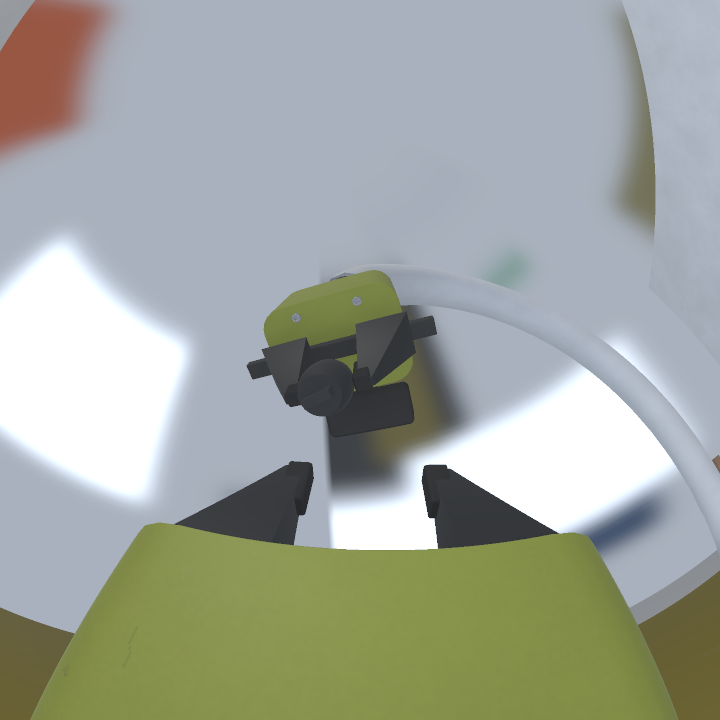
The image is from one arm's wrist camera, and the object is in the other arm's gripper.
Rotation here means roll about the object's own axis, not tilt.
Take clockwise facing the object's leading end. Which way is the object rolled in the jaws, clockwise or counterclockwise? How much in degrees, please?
counterclockwise, 12°
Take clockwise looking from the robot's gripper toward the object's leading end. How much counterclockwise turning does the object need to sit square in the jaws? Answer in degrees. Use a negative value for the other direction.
12
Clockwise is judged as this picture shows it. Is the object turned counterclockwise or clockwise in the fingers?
counterclockwise
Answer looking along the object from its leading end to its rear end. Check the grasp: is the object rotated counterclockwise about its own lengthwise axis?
yes
